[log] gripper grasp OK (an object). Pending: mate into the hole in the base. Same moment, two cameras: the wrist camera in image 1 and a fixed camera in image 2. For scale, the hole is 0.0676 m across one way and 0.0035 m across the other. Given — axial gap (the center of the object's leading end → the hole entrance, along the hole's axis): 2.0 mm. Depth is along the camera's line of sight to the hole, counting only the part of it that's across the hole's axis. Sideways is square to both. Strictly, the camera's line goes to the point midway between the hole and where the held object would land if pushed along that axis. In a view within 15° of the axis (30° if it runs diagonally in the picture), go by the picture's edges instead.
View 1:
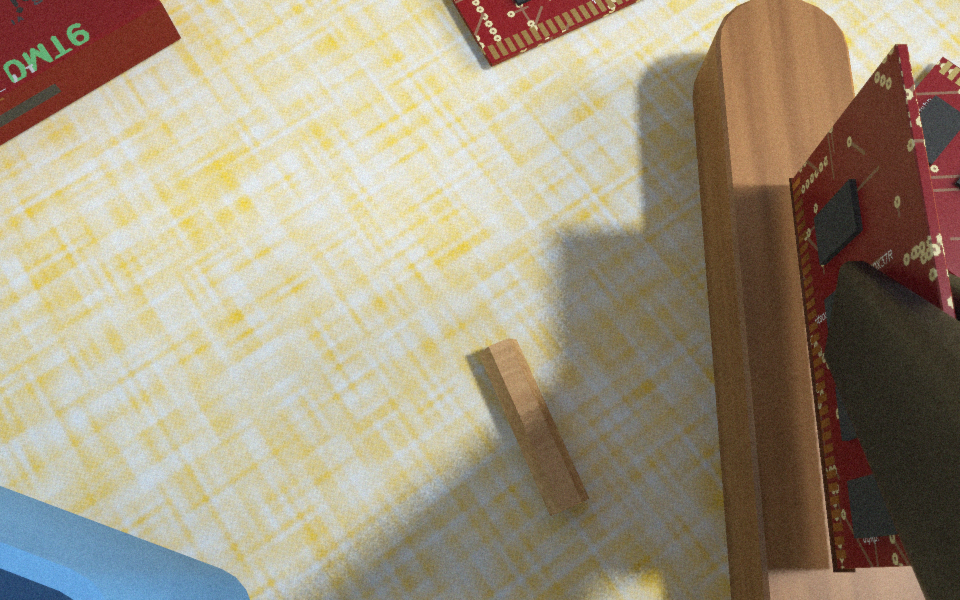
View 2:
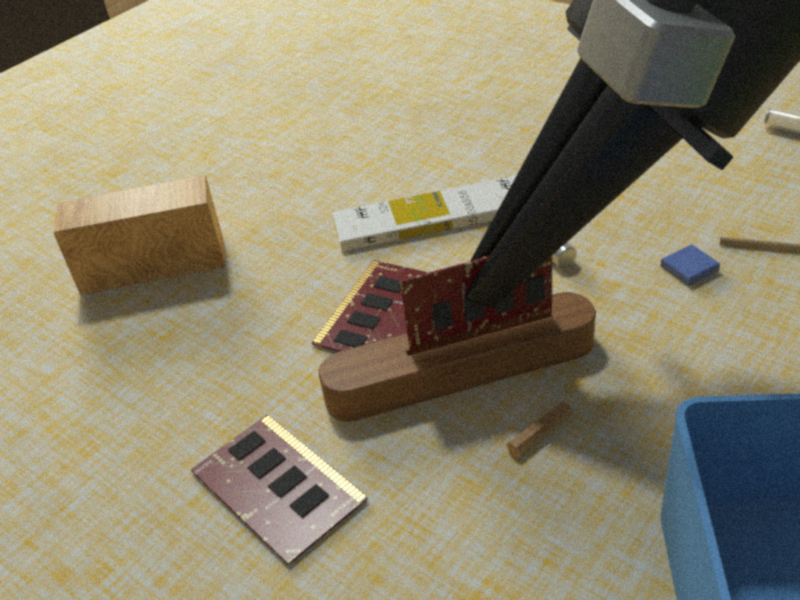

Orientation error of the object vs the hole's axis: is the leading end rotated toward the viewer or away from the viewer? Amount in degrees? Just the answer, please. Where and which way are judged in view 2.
away, 1 degree

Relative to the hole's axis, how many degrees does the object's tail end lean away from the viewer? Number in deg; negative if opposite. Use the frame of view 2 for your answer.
-1

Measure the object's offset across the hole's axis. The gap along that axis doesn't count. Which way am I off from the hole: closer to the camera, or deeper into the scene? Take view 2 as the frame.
Closer to the camera.
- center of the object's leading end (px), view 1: x=817, y=360
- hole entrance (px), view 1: x=819, y=361
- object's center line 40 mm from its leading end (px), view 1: x=939, y=278
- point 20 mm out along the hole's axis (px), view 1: x=872, y=328
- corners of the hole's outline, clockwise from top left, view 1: x=788, y=178, x=808, y=178, x=855, y=572, x=833, y=572
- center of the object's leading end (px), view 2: x=481, y=331
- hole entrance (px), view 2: x=479, y=333
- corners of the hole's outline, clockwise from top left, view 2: x=405, y=350, x=549, y=311, x=553, y=316, x=407, y=356
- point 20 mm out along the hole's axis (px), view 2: x=478, y=299
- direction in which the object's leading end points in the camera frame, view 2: [0.10, 0.74, 0.66]
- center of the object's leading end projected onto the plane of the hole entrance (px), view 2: x=481, y=335
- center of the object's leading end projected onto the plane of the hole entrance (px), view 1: x=812, y=363

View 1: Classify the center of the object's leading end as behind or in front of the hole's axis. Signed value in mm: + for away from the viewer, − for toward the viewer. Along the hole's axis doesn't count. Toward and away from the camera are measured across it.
-1.2
